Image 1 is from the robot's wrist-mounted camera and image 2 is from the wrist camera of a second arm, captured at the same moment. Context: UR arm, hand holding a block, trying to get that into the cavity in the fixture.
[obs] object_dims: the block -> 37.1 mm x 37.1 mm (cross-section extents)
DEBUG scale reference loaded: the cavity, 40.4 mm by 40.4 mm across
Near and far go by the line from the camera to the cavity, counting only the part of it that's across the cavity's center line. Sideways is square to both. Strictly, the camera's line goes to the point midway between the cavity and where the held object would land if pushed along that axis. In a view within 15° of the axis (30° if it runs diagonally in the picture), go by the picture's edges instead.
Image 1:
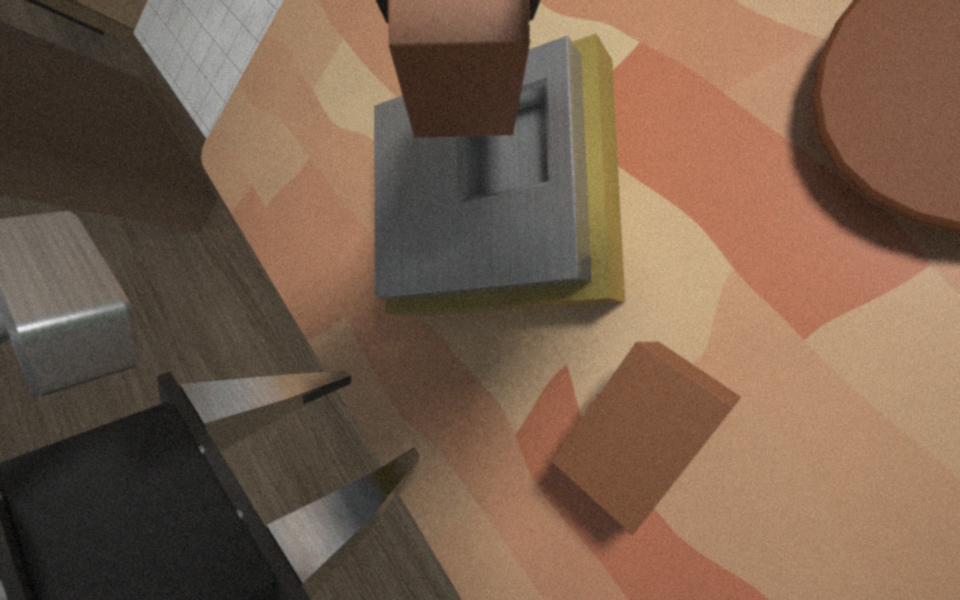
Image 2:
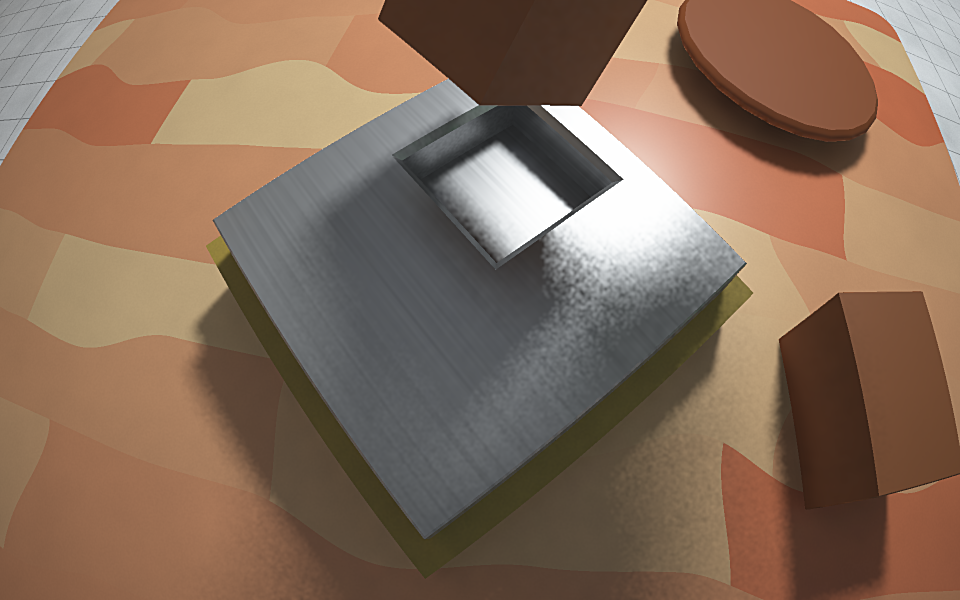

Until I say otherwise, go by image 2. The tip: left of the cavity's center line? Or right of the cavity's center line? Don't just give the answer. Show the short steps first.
Tip at [482, 62], cavity at [507, 165]
Gap along the axis ≈ 28.7 mm
Pushed straight in, it lands at [480, 141]
Its miss has a component of 27.8 px left
Scale that way ≈ 3.74 px/mm
Offset = 27.8 / 3.74 = 7.4 mm
Final answer: left
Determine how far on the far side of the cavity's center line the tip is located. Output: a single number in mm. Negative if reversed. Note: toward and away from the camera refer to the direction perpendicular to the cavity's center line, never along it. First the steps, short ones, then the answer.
Image 2: tip at [482, 62], cavity at [507, 165]
Image 1: tip at [462, 89], cavity at [500, 142]
Let g be the gap along the axis, d the offset away from image 2's camera, and s the offset to the right in image 2
s ≈ -7.4 mm
In image 2 it looks 23.8 mm out along the axis: 0.62 g + 0.78 d + 0.03 s = 23.8
In image 1 it looks -7.9 mm across the axis (down is positive): -1.0 d - 0.01 s = -7.9
Solving: g = 28.7 mm, d = 8.0 mm
Final answer: 8.0
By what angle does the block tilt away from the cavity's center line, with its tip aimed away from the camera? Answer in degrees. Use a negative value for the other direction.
-22
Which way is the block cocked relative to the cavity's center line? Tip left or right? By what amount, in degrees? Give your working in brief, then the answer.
Tip at [482, 62]
10 mm back along its center line: [501, 25]
If it were straight, that would be at [483, 28]
The difference has a component of 17.6 px right
At about 4.53 px/mm, that's 17.6 / 4.53 = 3.9 mm
Its back end leans asin(3.9 / 10) = 23° that way, so its tip points left
Final answer: left, 23°
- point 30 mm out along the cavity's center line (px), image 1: [462, 116]
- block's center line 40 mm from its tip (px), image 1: [459, 20]
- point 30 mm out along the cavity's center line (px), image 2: [514, 82]
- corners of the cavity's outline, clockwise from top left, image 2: [401, 155], [515, 91], [613, 178], [496, 259]
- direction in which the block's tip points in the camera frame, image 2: [-0.42, 0.65, 0.64]
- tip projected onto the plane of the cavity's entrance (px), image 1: [499, 118]
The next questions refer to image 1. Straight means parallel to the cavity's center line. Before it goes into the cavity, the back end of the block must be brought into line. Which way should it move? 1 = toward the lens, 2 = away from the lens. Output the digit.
2
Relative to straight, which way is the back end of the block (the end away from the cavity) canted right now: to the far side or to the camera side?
Camera side
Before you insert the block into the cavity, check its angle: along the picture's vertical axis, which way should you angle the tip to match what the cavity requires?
Up
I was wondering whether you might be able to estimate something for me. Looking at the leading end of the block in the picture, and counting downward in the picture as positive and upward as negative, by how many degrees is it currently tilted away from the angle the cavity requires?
+21°
